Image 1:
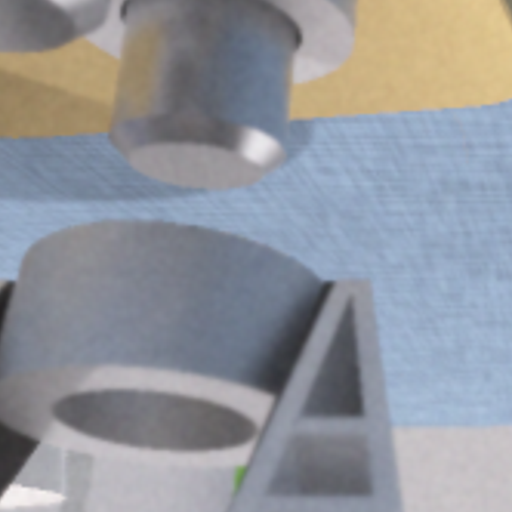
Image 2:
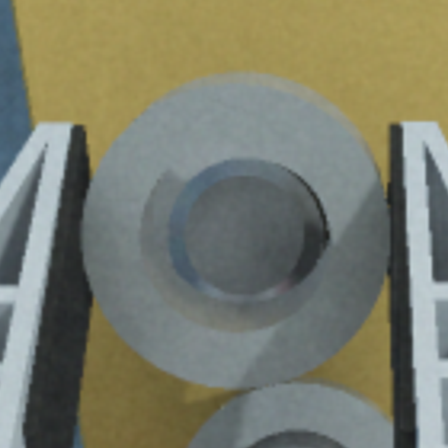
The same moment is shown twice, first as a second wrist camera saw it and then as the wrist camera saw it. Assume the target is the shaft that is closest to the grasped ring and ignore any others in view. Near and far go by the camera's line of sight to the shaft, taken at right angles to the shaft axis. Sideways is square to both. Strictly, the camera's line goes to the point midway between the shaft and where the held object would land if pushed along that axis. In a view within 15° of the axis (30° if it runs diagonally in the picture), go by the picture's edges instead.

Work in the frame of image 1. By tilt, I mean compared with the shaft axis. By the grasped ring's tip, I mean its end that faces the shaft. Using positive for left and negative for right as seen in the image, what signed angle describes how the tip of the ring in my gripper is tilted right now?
-4°
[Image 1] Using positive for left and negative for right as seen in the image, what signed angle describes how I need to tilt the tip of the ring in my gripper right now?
4°
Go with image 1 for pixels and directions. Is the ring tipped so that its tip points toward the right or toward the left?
Its tip points toward the right.
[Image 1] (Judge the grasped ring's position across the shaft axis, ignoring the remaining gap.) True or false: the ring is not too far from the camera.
False
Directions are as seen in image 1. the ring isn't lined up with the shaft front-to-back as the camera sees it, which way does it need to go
forward, toward the camera
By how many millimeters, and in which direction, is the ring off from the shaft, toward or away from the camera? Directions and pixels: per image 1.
2 mm away from the camera
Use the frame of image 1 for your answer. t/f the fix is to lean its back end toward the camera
false
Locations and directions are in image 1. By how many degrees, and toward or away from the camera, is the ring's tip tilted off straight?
10 degrees, away from the camera.
